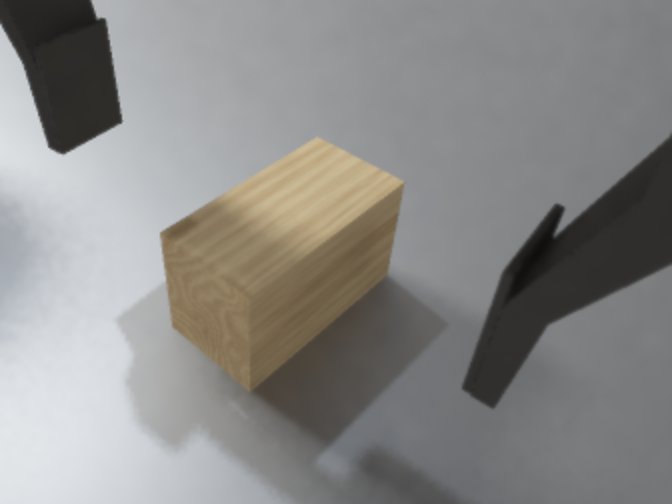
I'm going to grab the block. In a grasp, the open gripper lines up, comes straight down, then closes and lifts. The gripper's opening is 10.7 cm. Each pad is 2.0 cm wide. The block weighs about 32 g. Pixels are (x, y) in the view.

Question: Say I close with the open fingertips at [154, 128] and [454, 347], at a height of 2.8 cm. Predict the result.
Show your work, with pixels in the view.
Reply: Way in: clear.
The fingers overlap it by 0.5 cm from their tips.
Width at the pads: 2.9 cm
Once gripped, the pads press on it head-on.
Weight: about 32 g
Center of mass: [285, 256], 0.1 cm horizontally from the middle of where it's gripped
The pads can hold that.
Answer: It's held firmly, and lifts cleanly.
